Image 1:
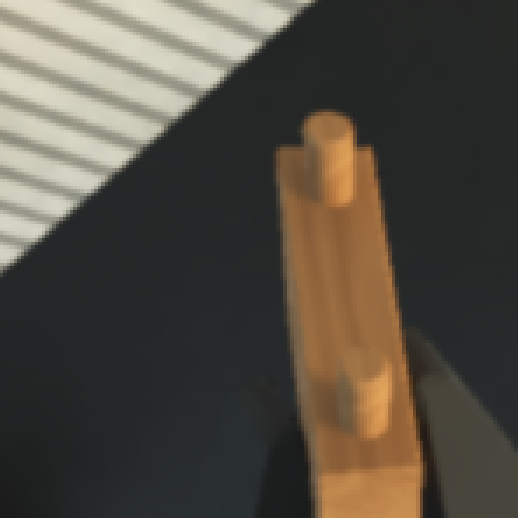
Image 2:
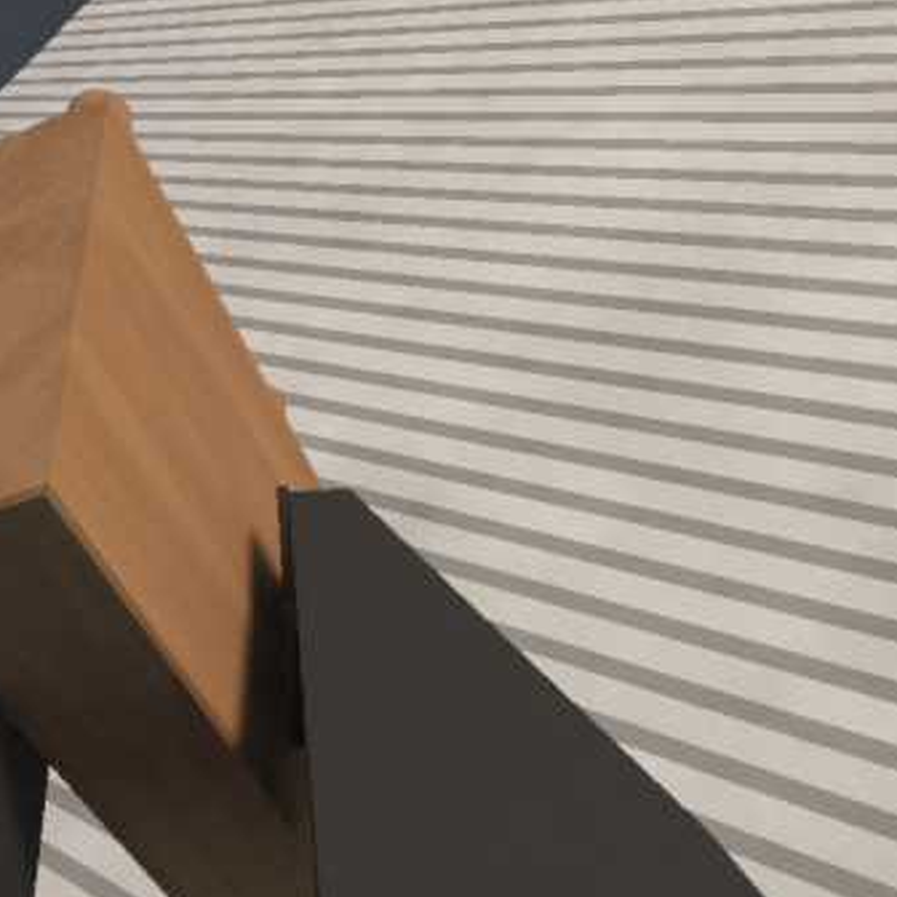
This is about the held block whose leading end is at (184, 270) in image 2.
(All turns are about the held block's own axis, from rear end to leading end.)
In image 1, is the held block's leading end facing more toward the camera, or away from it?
toward
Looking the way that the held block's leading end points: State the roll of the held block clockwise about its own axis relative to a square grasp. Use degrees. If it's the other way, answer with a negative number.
-20
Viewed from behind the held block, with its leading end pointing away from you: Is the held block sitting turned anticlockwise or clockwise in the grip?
anticlockwise
